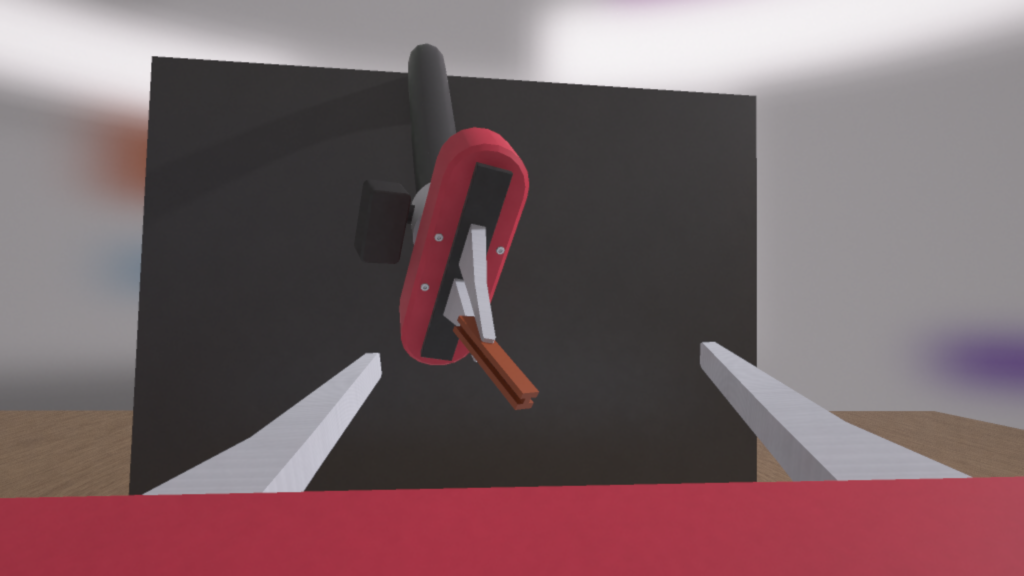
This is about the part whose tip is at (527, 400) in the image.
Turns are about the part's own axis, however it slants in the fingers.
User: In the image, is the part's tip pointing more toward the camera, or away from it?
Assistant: Toward
